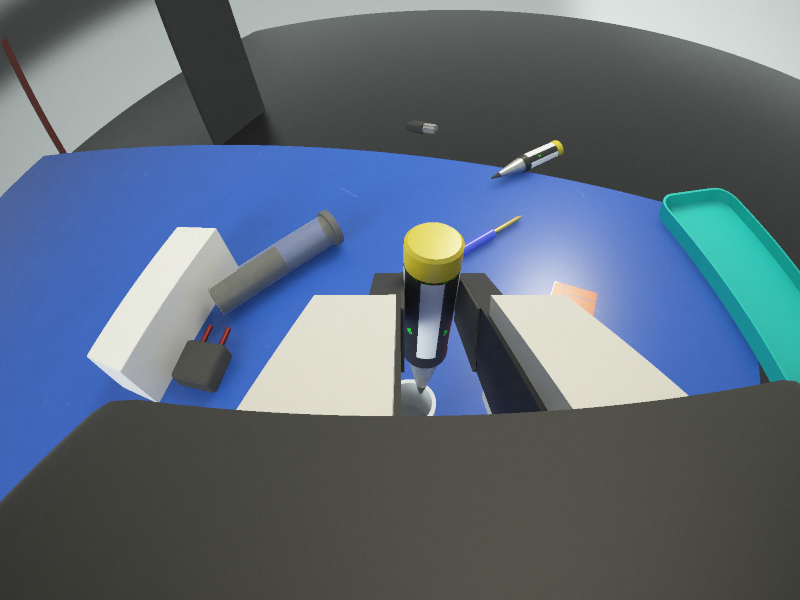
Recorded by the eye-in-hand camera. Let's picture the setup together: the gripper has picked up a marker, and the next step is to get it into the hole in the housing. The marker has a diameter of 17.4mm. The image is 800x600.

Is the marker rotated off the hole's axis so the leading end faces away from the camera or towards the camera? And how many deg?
0°
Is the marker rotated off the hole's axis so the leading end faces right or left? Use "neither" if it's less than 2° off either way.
neither
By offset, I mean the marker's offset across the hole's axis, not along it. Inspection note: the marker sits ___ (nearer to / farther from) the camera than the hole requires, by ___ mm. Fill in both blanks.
Farther from, 4.9 mm
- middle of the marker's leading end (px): (420, 392)
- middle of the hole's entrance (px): (409, 402)
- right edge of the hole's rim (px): (432, 404)
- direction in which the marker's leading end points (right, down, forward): [0.00, 0.62, 0.78]
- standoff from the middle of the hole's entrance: 2.0 mm
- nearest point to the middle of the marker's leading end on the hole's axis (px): (409, 400)
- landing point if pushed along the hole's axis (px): (420, 393)
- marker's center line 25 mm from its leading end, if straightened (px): (423, 366)
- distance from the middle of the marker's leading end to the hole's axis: 6.9 mm
